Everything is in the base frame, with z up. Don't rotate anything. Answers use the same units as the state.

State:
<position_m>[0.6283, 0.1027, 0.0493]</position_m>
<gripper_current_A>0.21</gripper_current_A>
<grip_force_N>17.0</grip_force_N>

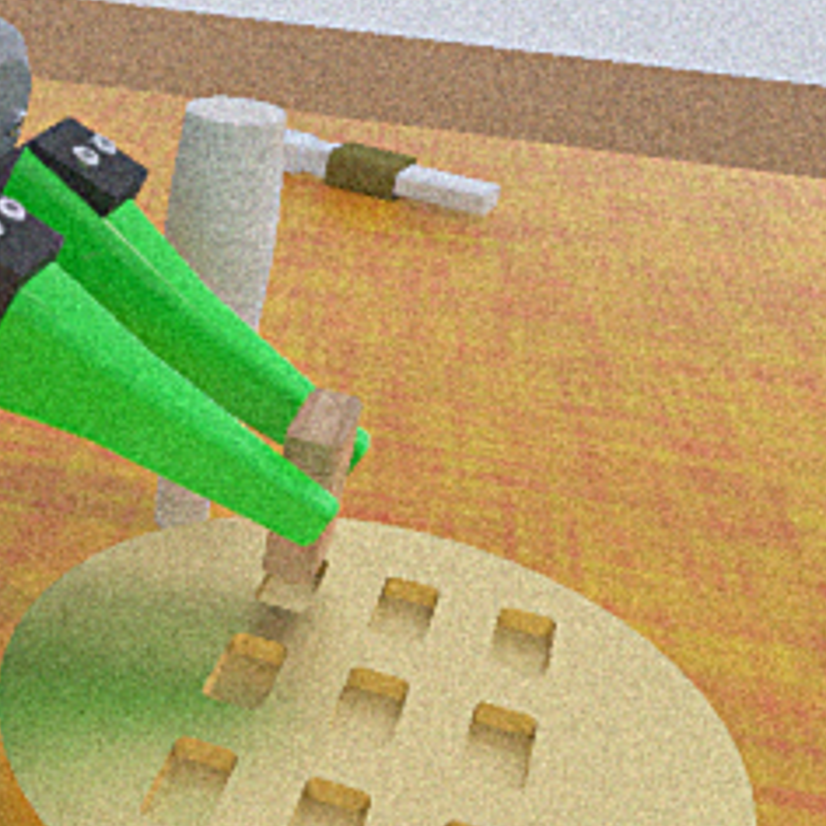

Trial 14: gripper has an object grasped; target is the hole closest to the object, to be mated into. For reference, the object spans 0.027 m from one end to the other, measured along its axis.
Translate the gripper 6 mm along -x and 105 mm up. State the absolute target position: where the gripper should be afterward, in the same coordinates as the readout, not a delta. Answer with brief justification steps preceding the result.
Now at [0.6283, 0.1027, 0.0493]
Move by [-0.0060, 0.0000, 0.1050]
x: 0.6283 - 0.0060 = 0.6223
y: 0.1027 + 0.0000 = 0.1027
z: 0.0493 + 0.1050 = 0.1543
Final answer: [0.6223, 0.1027, 0.1543]
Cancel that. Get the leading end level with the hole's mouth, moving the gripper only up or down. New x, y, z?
[0.6283, 0.1027, 0.0447]
